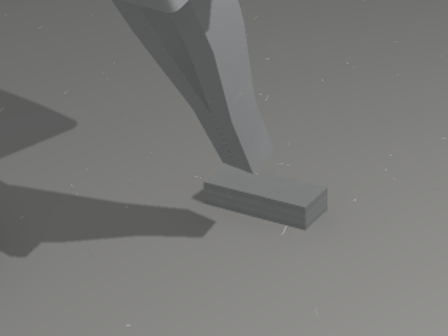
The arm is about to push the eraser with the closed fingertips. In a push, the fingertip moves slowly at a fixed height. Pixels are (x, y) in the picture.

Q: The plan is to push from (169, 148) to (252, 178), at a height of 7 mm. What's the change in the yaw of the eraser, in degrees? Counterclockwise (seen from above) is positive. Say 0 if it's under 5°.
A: -10

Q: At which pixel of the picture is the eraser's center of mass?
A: (265, 195)

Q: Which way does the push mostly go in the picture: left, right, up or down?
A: right
